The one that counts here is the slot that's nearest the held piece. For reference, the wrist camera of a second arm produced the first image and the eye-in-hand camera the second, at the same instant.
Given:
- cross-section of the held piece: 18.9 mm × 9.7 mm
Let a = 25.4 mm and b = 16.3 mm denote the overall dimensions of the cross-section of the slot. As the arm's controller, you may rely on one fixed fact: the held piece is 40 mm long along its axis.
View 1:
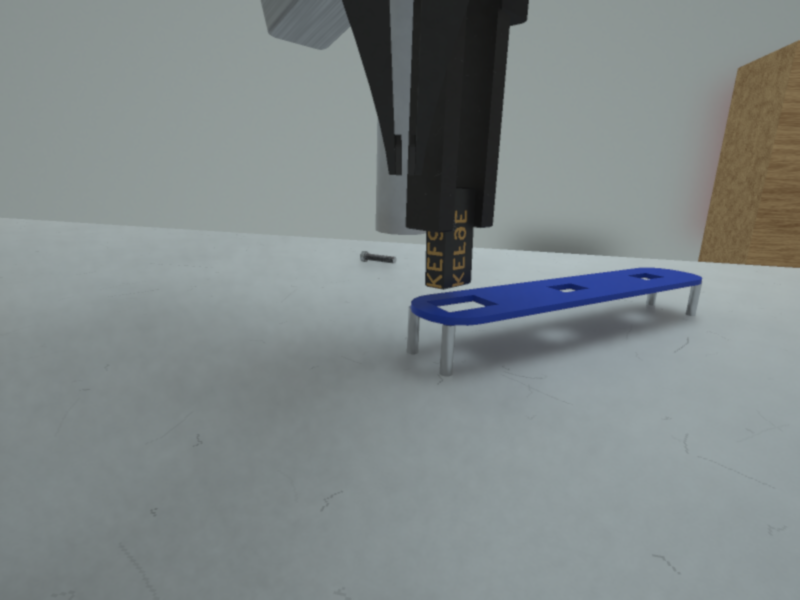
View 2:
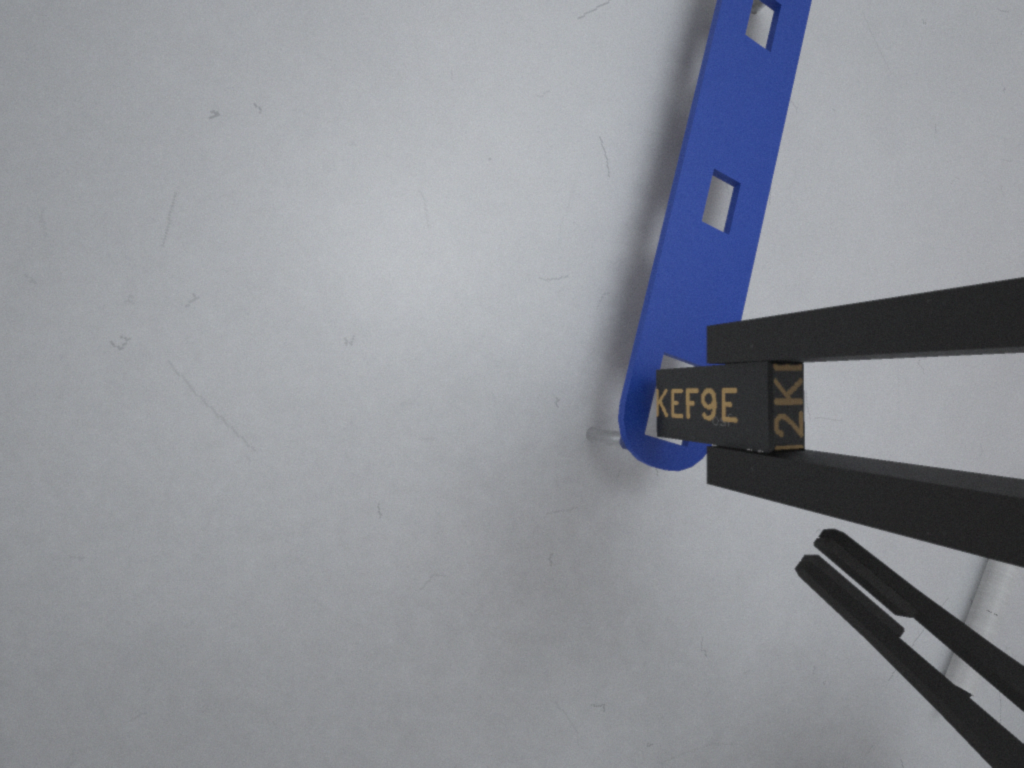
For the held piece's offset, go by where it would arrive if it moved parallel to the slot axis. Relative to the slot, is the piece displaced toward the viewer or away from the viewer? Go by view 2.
Toward the viewer

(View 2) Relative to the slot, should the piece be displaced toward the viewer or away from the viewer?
Away from the viewer

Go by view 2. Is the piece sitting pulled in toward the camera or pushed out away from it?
Pulled in toward the camera, 7 mm.

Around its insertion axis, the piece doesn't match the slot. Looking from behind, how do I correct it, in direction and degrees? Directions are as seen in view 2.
Clockwise by 15.8°

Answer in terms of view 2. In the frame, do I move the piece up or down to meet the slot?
up

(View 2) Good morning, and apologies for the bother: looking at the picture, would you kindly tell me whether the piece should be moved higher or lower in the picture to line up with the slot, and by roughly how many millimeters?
Higher, by 1 mm

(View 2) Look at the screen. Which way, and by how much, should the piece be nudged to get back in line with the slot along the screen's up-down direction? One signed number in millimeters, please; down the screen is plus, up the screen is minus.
-1 mm

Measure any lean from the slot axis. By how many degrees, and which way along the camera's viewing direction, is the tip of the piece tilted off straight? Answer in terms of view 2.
2.6° away from the camera

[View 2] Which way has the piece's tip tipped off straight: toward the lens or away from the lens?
Away from the lens, by 2.6°.

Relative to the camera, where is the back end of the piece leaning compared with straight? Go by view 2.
Toward the camera
